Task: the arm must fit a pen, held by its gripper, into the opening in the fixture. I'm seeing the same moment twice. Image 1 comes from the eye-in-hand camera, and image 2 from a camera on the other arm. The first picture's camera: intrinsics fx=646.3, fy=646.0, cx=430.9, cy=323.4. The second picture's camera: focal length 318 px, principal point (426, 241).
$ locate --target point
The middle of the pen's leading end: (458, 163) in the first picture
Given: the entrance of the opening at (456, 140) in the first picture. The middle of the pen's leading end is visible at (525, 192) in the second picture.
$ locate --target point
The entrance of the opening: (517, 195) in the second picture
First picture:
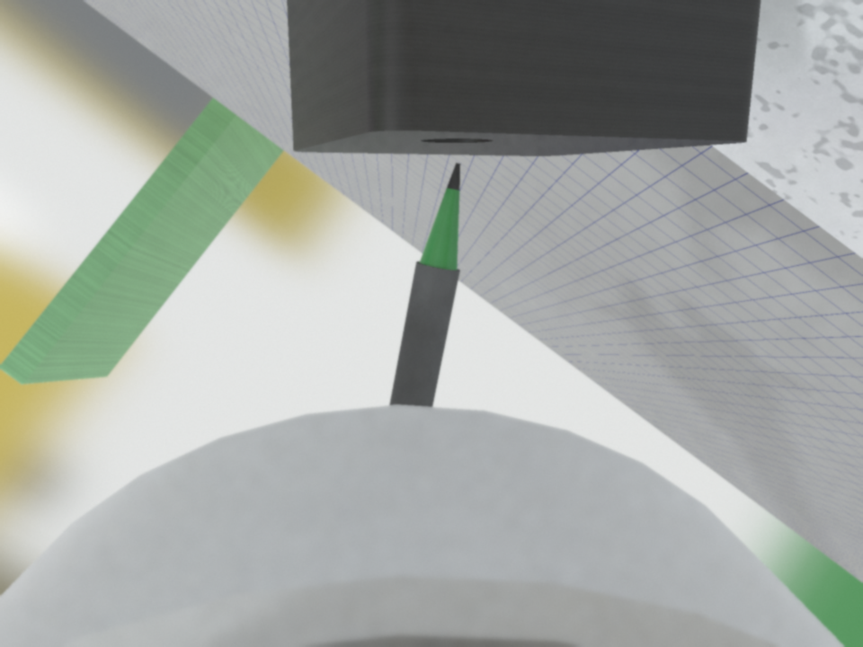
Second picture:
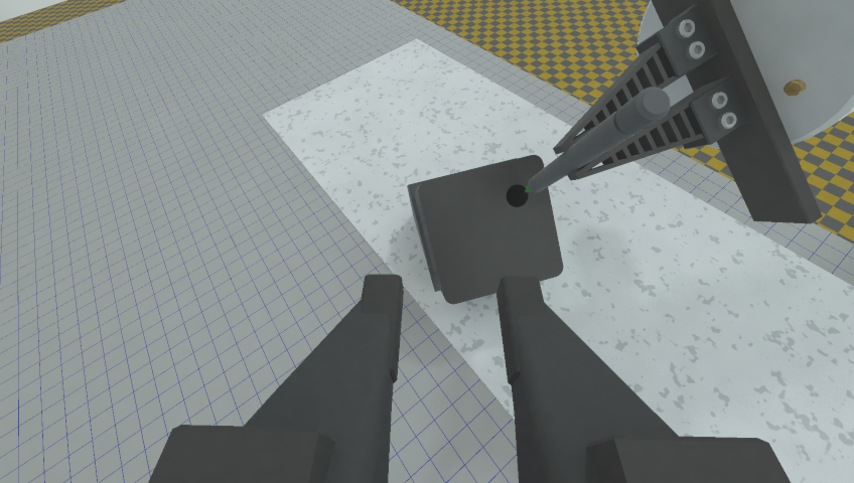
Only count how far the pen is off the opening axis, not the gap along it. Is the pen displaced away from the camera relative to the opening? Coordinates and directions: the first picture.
No

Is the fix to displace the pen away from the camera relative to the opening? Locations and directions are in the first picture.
Yes

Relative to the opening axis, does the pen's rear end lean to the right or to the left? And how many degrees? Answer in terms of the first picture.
Left, 10.8°

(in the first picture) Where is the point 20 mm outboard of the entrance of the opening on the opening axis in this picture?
(455, 254)

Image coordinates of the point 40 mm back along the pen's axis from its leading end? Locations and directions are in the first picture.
(415, 382)

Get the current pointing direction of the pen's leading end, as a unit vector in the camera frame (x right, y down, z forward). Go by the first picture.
[0.19, -0.96, -0.19]

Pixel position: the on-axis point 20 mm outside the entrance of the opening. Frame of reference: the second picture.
(531, 194)

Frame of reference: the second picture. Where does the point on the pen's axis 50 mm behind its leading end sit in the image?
(563, 165)

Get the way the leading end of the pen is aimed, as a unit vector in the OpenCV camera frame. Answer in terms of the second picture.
[0.01, 0.05, 1.00]

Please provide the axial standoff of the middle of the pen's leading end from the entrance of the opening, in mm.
4 mm

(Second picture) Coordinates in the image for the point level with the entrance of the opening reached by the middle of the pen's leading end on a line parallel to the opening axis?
(522, 192)

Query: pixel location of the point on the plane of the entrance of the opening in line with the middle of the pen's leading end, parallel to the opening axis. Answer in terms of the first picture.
(458, 139)

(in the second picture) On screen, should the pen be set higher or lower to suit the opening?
lower

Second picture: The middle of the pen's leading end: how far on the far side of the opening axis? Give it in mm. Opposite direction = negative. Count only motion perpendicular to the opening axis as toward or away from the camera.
3

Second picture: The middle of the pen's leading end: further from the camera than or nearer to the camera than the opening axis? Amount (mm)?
Further, 3 mm
